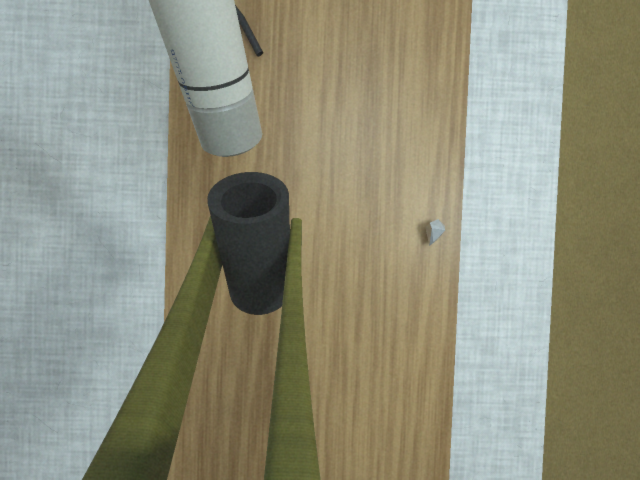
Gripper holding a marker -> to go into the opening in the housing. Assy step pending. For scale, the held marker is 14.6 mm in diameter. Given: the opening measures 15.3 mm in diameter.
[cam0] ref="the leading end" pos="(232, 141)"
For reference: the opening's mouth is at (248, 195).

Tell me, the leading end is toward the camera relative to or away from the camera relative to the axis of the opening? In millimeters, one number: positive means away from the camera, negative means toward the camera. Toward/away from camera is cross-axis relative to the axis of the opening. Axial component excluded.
0
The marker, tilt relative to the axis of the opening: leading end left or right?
right
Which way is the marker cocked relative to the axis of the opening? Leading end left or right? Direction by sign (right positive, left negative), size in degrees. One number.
7
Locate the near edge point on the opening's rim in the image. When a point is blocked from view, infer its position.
(251, 214)
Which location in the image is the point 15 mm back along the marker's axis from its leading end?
(214, 78)
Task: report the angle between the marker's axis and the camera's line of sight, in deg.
60
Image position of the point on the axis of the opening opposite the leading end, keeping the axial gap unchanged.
(241, 139)
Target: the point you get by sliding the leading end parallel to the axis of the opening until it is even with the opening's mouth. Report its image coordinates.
(241, 197)
